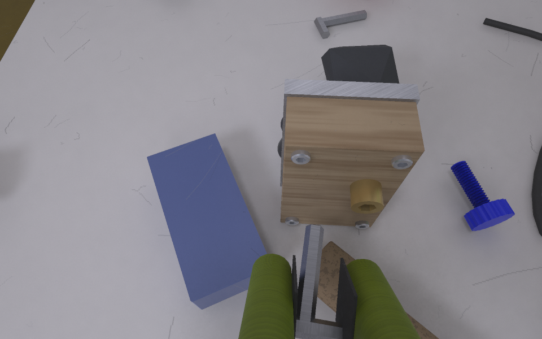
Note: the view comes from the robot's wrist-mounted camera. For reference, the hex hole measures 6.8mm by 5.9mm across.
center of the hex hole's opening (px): (367, 207)
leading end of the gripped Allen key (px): (315, 226)
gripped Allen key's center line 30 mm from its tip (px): (304, 317)
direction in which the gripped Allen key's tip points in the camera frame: [0.16, -0.87, 0.47]
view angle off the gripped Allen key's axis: 70°
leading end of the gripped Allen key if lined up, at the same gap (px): (368, 230)
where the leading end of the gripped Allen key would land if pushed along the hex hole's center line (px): (314, 204)

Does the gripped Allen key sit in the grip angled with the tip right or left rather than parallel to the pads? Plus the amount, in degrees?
right, 6°

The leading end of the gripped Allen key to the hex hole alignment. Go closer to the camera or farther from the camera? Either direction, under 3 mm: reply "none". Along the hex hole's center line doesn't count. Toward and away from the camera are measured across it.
farther

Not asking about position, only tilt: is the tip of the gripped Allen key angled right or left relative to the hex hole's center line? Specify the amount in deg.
right, 6°
